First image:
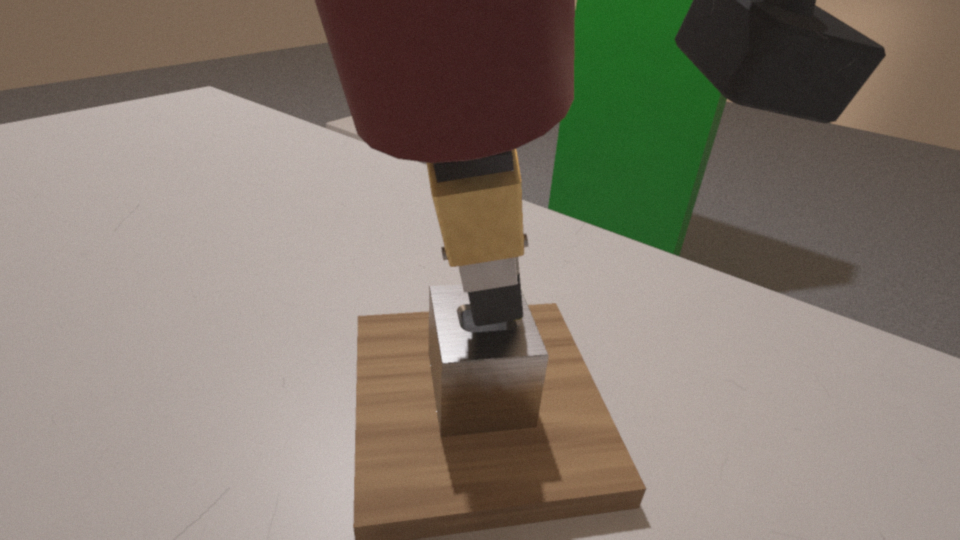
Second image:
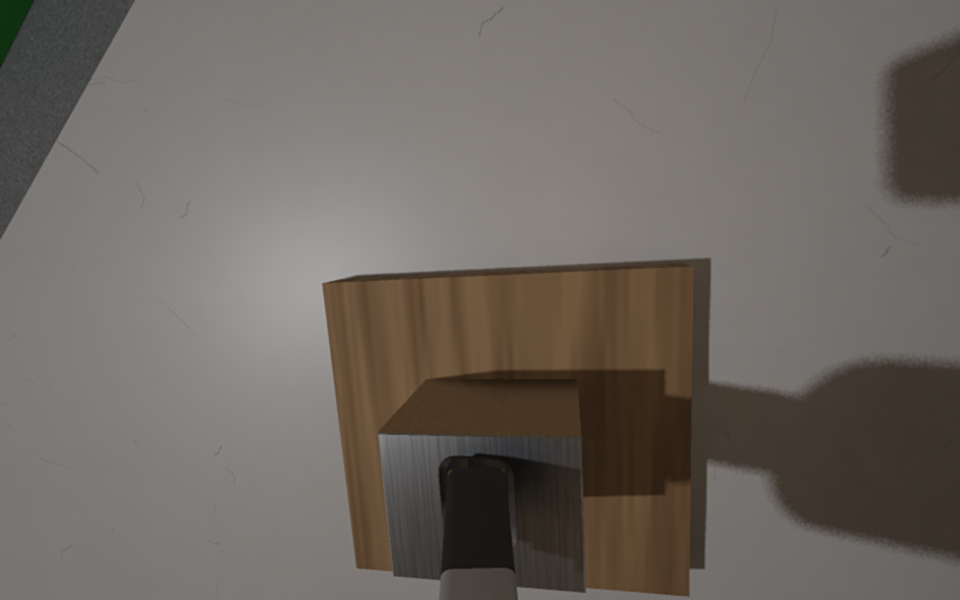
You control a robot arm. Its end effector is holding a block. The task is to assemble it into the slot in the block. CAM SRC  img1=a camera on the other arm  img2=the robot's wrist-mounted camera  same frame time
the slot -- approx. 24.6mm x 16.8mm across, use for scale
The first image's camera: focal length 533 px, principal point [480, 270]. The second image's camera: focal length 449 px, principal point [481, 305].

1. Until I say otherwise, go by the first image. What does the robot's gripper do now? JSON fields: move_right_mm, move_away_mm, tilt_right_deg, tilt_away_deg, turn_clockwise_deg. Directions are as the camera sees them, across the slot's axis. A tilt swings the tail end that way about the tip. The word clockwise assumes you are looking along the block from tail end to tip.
{"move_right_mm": -3.5, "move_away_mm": -0.1, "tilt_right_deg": 9, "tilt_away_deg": 13, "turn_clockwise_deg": -4}
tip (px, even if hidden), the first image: [497, 311]
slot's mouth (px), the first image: [489, 316]
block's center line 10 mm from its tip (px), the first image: [495, 296]
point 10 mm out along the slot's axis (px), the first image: [490, 298]
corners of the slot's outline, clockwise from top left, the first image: [459, 307], [511, 303], [519, 326], [465, 330]
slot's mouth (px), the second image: [477, 504]
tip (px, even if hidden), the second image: [477, 500]
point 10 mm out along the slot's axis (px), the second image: [469, 528]
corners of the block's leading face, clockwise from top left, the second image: [449, 468], [503, 467], [502, 531], [452, 532]
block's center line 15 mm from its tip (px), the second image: [477, 549]
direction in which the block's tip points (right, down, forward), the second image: [-0.02, -0.36, 0.93]
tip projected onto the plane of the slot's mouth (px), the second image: [479, 493]
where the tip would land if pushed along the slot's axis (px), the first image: [496, 316]
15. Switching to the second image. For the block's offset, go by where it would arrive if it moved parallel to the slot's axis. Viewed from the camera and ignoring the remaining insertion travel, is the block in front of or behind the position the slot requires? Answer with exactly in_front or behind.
in_front
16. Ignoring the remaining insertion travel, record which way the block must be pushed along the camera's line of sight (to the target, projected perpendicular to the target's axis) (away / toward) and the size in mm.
Away, 3.5 mm
